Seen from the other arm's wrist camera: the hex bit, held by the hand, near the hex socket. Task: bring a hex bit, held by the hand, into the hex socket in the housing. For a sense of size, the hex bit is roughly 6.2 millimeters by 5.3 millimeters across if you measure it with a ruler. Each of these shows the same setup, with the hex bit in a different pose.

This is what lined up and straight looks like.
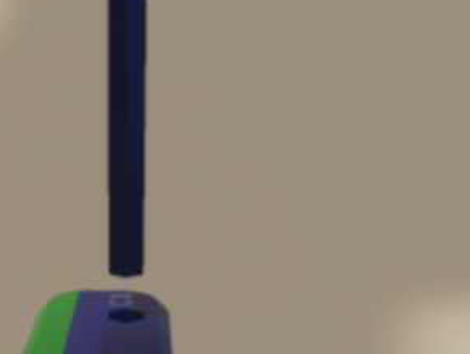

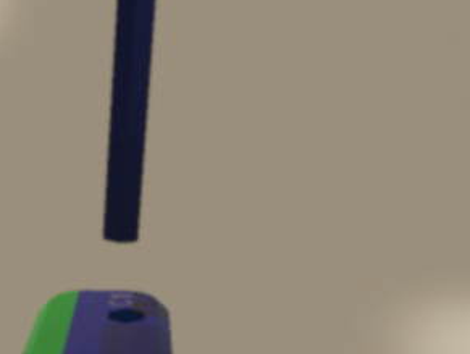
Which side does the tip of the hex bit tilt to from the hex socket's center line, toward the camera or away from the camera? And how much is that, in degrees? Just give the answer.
toward, 0.8°
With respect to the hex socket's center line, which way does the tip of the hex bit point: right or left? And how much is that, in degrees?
left, 3.6°
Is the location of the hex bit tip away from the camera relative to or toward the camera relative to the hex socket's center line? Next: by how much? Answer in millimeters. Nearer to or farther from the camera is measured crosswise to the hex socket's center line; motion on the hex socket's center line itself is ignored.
away, 0.8 mm
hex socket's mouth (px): x=126, y=315
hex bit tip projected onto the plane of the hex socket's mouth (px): x=120, y=313
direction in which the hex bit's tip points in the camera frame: [-0.06, 0.96, 0.29]

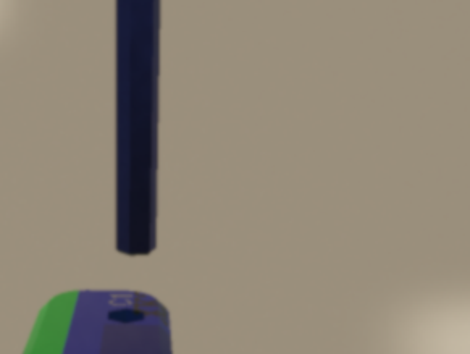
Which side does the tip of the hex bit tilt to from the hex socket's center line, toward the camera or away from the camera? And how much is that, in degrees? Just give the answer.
0.0°
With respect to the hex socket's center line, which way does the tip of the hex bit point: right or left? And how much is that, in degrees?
0.0°
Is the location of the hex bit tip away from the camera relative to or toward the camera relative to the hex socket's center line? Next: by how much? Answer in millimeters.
toward, 0.8 mm
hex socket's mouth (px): x=126, y=315
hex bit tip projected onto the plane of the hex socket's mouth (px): x=135, y=317
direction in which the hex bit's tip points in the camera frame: [0.01, 0.95, 0.30]

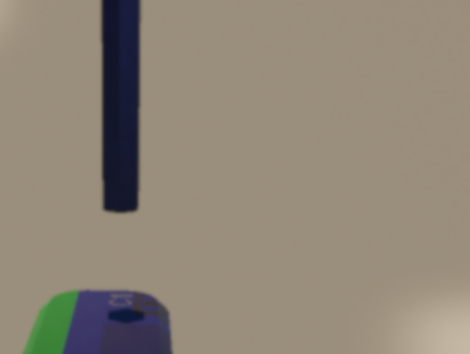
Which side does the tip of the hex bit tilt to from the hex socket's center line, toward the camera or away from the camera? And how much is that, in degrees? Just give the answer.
0.0°
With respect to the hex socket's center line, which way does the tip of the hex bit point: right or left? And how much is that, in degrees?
0.0°
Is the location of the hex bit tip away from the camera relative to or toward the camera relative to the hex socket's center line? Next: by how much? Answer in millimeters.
away, 3.2 mm
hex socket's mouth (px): x=126, y=315
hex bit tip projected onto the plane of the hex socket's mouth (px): x=120, y=308
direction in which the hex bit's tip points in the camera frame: [0.01, 0.95, 0.30]

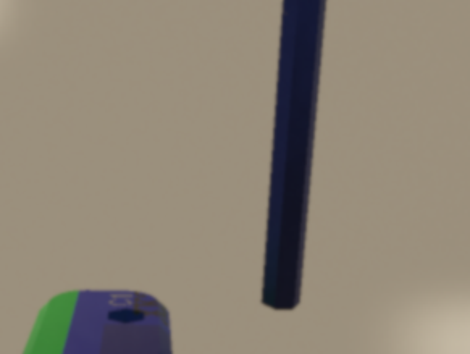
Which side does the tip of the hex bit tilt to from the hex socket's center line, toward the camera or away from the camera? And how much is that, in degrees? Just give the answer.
toward, 0.1°
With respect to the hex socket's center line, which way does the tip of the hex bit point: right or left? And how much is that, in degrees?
left, 0.4°
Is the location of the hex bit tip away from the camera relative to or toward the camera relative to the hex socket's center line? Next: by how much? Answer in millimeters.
away, 7.4 mm
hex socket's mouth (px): x=126, y=315
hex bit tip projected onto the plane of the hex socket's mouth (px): x=280, y=305
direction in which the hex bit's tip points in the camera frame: [0.00, 0.95, 0.30]

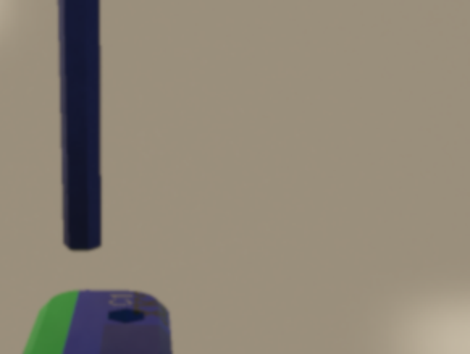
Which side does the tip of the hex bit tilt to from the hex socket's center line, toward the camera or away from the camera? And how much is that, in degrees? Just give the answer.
0.0°
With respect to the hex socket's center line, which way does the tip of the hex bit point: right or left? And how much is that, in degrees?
0.0°
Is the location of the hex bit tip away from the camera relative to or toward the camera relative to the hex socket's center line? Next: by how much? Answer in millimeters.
away, 4.6 mm
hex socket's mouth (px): x=126, y=315
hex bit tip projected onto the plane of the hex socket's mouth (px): x=83, y=305
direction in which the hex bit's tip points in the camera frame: [0.01, 0.95, 0.30]
